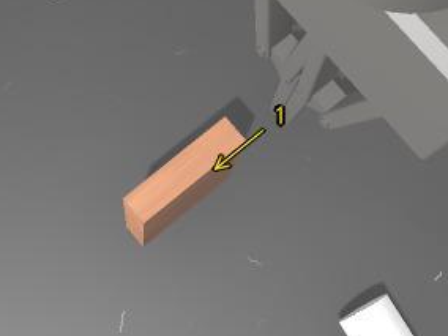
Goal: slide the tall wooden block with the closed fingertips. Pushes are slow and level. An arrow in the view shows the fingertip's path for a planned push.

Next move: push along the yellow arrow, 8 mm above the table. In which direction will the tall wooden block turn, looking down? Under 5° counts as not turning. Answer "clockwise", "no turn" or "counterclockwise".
no turn
